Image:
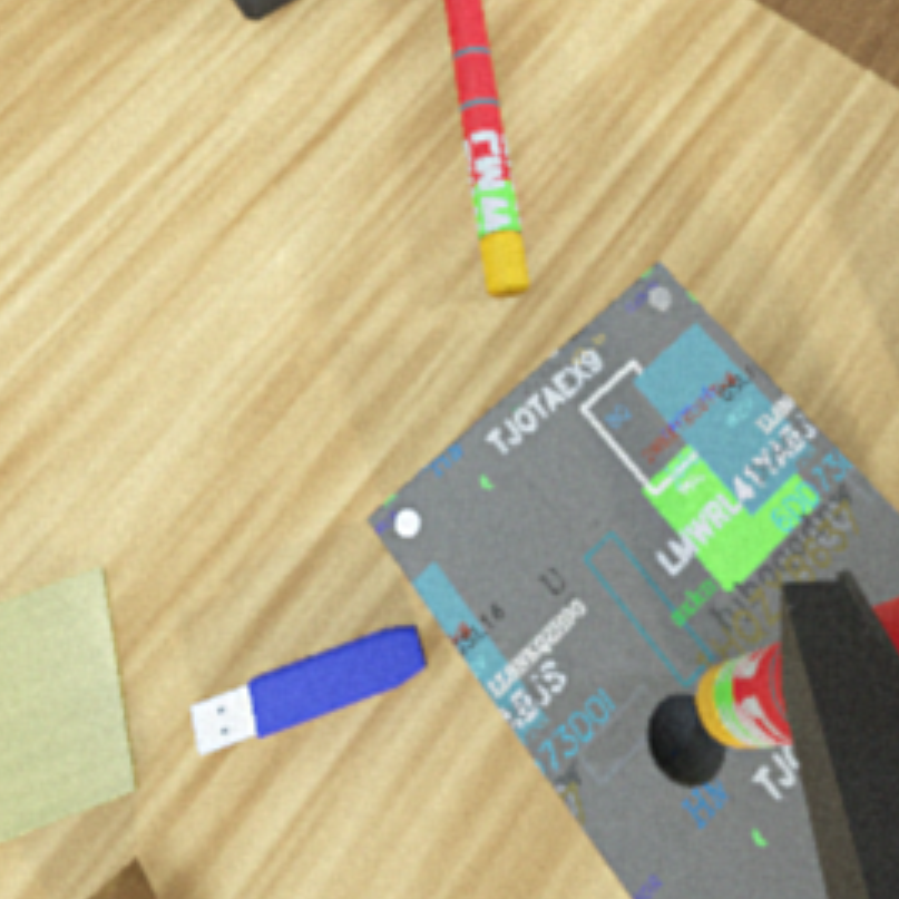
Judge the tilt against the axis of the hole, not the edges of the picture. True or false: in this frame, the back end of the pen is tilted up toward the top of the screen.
True

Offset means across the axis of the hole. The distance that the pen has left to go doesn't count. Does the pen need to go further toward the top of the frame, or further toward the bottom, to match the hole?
Further toward the bottom

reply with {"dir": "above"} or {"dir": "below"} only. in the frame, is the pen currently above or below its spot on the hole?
{"dir": "above"}

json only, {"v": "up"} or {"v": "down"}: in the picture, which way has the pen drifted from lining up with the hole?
{"v": "up"}

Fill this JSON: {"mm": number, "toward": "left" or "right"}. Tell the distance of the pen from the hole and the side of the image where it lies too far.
{"mm": 7, "toward": "right"}

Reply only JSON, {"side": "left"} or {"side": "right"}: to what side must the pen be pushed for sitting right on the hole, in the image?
{"side": "left"}
